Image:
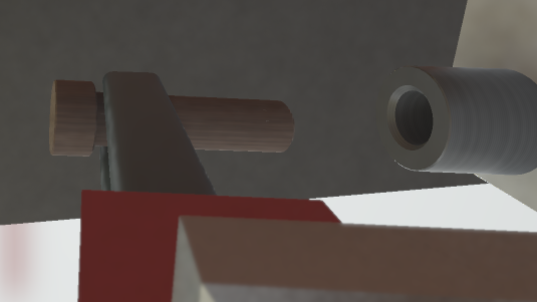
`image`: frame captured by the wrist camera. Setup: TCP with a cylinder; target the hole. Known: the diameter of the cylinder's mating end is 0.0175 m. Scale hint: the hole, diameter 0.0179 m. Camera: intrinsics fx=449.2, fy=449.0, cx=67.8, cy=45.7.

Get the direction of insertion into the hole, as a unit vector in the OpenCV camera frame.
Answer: [1.00, 0.03, -0.04]
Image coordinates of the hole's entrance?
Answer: [408, 117]
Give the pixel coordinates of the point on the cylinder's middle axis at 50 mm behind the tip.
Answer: [139, 120]
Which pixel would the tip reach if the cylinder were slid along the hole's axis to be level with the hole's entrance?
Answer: [400, 130]
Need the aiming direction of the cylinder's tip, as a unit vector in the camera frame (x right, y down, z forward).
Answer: [0.99, 0.06, 0.10]
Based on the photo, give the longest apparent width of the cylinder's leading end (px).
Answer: 43 px
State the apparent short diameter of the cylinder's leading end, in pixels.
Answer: 24 px
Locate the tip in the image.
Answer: [282, 126]
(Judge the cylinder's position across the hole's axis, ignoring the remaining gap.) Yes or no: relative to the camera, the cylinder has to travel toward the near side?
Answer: Yes
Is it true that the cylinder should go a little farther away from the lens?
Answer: No
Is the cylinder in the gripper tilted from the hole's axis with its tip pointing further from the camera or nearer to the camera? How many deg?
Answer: further, 8.4°
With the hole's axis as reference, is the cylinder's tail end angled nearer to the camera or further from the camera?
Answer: nearer
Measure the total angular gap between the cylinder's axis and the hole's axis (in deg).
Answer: 8.4°
